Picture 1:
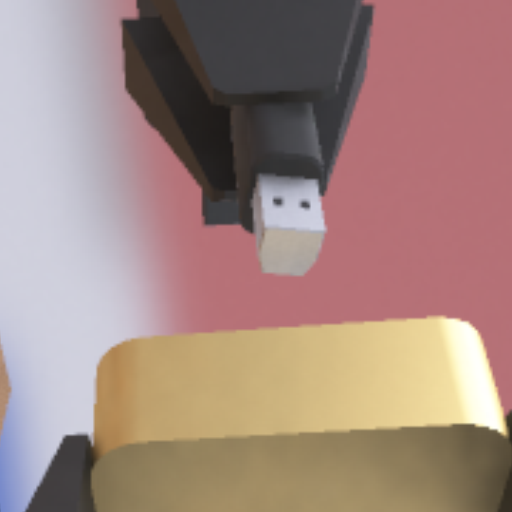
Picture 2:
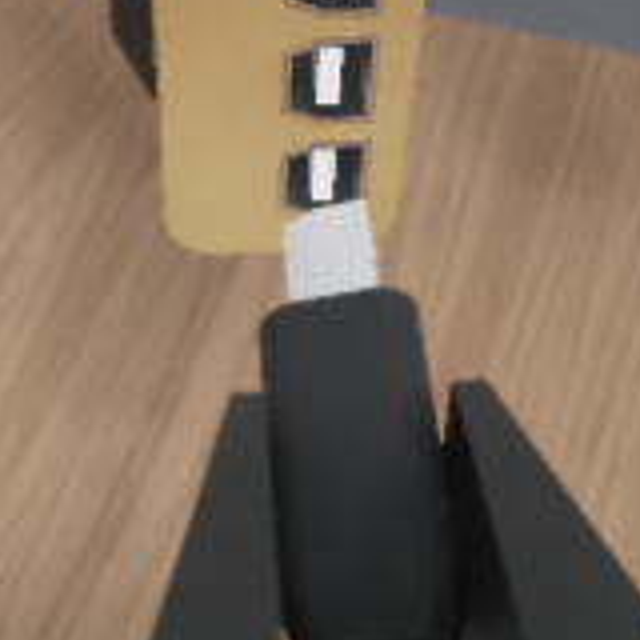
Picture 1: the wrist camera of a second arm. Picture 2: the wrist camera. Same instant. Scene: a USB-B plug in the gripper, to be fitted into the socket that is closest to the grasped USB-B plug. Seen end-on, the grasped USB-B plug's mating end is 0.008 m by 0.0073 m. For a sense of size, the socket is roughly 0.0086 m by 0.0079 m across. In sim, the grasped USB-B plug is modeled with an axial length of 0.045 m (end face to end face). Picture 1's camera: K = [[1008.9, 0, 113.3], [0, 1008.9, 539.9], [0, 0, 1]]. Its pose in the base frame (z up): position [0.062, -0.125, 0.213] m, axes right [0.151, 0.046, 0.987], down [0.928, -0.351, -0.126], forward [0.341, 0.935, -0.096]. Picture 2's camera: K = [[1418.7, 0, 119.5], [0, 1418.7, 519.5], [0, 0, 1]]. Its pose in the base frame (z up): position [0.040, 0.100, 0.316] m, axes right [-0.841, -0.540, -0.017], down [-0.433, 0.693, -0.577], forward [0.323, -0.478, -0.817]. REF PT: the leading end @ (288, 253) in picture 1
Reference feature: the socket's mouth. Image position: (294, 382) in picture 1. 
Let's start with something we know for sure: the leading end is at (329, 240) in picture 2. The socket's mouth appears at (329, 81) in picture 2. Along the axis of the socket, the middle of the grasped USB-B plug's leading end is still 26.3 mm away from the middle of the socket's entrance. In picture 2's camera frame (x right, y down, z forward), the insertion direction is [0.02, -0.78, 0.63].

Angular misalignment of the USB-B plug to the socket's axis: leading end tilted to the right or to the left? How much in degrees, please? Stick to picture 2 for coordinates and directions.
0 degrees
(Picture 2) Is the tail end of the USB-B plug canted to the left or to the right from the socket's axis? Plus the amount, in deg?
0 degrees
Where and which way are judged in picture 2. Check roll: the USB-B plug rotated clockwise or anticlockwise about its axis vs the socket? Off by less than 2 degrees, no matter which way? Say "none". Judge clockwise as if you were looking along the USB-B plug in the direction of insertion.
Anticlockwise
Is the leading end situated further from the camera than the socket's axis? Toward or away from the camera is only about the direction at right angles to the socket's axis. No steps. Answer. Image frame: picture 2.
No
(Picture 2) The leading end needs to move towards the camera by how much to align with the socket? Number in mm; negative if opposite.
-1.8
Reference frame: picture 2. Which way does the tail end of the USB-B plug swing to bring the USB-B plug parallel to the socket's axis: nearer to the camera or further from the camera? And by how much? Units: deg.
0 degrees
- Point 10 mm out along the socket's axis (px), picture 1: (287, 324)
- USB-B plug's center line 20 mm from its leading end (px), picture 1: (276, 166)
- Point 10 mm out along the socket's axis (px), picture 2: (337, 142)
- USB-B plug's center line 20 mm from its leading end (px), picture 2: (348, 405)
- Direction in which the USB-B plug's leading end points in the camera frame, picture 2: [0.02, -0.78, 0.63]
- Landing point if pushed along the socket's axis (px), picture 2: (309, 69)
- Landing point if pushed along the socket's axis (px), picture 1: (307, 394)
